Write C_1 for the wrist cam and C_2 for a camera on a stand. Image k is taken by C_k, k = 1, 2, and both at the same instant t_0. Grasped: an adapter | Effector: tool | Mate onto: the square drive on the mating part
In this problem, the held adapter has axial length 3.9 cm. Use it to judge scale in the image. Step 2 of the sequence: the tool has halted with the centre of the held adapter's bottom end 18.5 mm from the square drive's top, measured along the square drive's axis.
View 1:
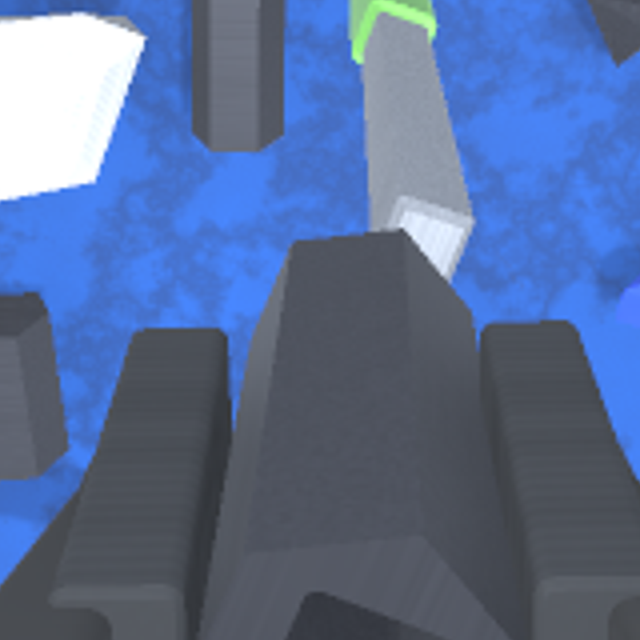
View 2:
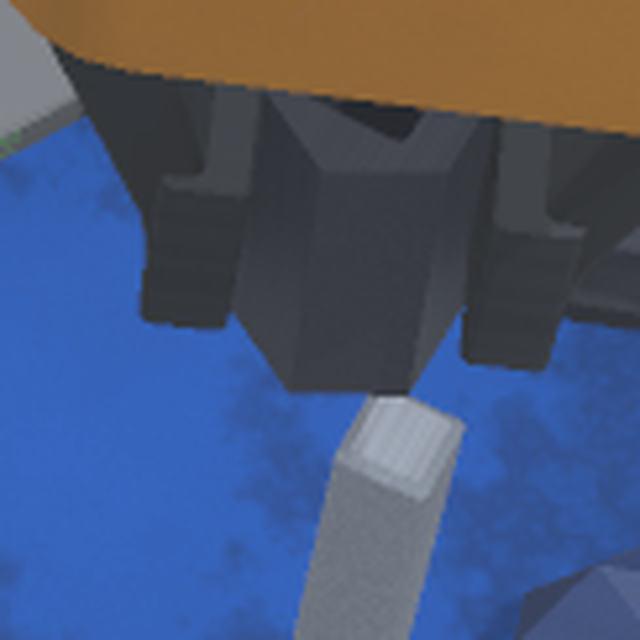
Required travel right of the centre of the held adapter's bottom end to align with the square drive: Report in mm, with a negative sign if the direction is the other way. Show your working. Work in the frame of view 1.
Leading end at (361, 323), square drive at (423, 246)
Gap along the axis ≈ 18.5 mm
Pushed straight on, it lands at (358, 225)
Its miss has a component of 63.6 px left
Scale that way ≈ 8.69 px/mm
Offset = 63.6 / 8.69 = 7.3 mm
Final answer: +7.3
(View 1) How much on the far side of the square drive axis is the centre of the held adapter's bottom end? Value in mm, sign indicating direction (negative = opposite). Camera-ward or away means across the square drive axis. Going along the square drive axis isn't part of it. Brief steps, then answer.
View 1: leading end at (361, 323), square drive at (423, 246)
View 2: leading end at (345, 307), square drive at (401, 435)
Let g be the gap along the axis, d the offset away from view 1's camera, and s the offset to the right in view 1
s ≈ -7.3 mm
In view 1 it looks 6.2 mm out along the axis: 0.51 g + 0.86 d + 0.05 s = 6.2
In view 2 it looks 10.1 mm out along the axis: 0.46 g - 0.87 d + 0.18 s = 10.1
Solving: g = 18.5 mm, d = -3.3 mm
Final answer: -3.3
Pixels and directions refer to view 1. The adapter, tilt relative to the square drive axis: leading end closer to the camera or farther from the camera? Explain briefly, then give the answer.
If it were straight, the adapter would be seen about 34° from end-on
It's seen about 31° from end-on
Its back end leans 34 - 31 = 3° closer to the camera, so its leading end points farther from the camera
Final answer: Farther
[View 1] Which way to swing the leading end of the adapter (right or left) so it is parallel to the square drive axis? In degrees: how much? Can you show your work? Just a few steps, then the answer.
Leading end at (361, 323)
30 mm back along its center line: (356, 564)
If it were straight, that would be at (369, 581)
The difference has a component of 11.2 px left
At about 14.29 px/mm, that's 11.2 / 14.29 = 0.8 mm
Its back end leans asin(0.8 / 30) = 2° that way, so its leading end points right
Final answer: 2° left
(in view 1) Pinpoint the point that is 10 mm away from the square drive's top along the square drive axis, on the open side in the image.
(431, 297)
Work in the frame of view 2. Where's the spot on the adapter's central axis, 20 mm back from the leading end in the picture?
(362, 192)
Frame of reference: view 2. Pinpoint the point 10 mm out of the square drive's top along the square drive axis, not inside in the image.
(413, 387)
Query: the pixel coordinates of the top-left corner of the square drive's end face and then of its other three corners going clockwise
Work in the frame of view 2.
(382, 384), (457, 421), (420, 487), (345, 450)
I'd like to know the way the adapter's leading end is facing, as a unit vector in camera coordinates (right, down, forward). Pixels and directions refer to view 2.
[0.01, 0.49, 0.87]
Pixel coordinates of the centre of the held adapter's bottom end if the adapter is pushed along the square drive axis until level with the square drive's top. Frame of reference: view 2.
(324, 398)
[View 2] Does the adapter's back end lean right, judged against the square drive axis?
No
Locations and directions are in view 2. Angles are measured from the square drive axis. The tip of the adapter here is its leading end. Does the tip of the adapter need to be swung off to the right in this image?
No.
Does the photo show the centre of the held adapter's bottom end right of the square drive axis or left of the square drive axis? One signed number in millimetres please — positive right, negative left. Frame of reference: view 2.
-7.8
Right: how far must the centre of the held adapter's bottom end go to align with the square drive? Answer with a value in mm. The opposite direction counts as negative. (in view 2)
+7.8
